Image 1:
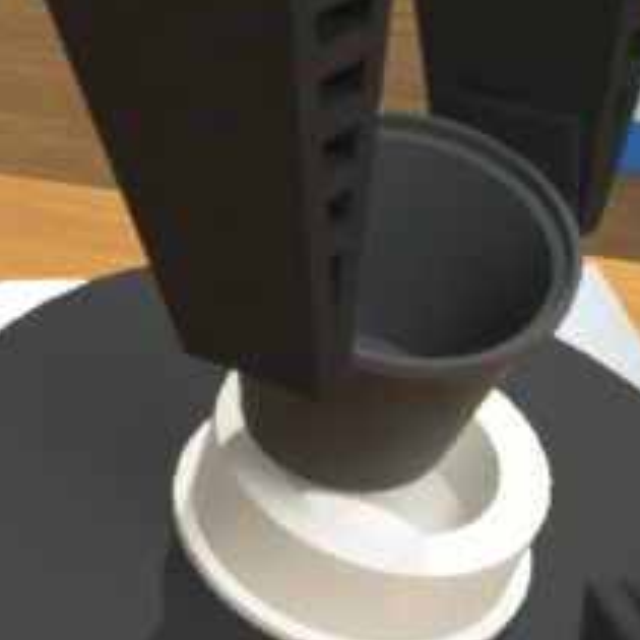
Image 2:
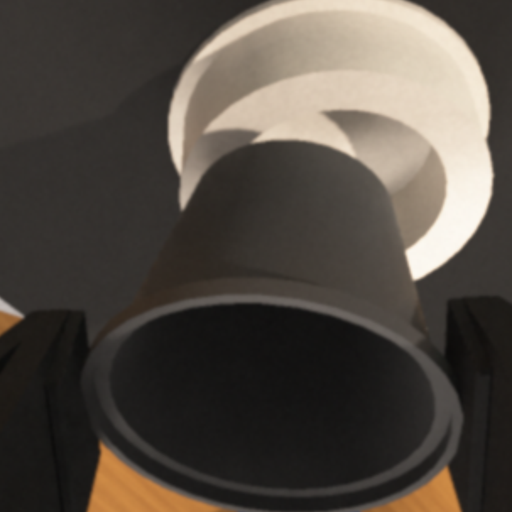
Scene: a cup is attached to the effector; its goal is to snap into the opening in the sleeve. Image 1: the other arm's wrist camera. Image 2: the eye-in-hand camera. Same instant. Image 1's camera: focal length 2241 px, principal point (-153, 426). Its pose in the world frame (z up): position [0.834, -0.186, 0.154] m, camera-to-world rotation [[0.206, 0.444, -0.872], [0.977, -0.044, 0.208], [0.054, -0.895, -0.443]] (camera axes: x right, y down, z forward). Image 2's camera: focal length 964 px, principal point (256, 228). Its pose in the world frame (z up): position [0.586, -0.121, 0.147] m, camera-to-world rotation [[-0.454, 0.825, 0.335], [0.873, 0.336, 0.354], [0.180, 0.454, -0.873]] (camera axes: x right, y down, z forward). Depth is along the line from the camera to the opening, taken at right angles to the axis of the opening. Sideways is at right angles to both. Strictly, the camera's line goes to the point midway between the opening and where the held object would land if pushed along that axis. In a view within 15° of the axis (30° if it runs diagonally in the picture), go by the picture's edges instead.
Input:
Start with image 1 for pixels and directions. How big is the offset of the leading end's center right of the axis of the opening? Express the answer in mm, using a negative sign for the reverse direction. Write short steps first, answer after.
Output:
Leading end at (345, 409), opening at (382, 446)
Gap along the axis ≈ 6.7 mm
Pushed straight in, it lands at (329, 449)
Its miss has a component of 47.6 px left
Scale that way ≈ 8.79 px/mm
Offset = 47.6 / 8.79 = 5.4 mm
Answer: -5.4
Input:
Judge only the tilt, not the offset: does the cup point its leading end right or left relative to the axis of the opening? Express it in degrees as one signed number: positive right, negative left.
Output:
3
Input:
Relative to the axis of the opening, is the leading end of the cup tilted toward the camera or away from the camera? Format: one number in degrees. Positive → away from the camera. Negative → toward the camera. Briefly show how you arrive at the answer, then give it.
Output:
If it were straight, the cup would be seen about 49° from end-on
It's seen about 42° from end-on
Its rear end leans 49 - 42 = 7° toward the camera, so its leading end points away from the camera
Answer: 7
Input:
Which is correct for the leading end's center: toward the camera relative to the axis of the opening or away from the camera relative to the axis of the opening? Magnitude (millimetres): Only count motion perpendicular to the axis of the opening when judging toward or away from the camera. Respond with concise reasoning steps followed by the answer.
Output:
Image 1: leading end at (345, 409), opening at (382, 446)
Image 2: leading end at (292, 217), opening at (335, 198)
Let g be the gap along the axis, d the offset away from image 1's camera, and s the offset to the right in image 1
s ≈ -5.4 mm
In image 1 it looks 2.4 mm out along the axis: 0.74 g + 0.67 d + 0.01 s = 2.4
In image 2 it looks -5.3 mm across the axis (right is positive): 0.95 d + 0.32 s = -5.3
Solving: g = 6.7 mm, d = -3.8 mm
Answer: Toward, 3.8 mm
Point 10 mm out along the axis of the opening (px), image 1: (407, 385)
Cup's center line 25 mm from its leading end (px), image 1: (392, 256)
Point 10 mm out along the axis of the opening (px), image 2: (341, 255)
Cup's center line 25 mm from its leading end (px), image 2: (272, 389)
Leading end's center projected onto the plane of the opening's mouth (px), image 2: (290, 180)
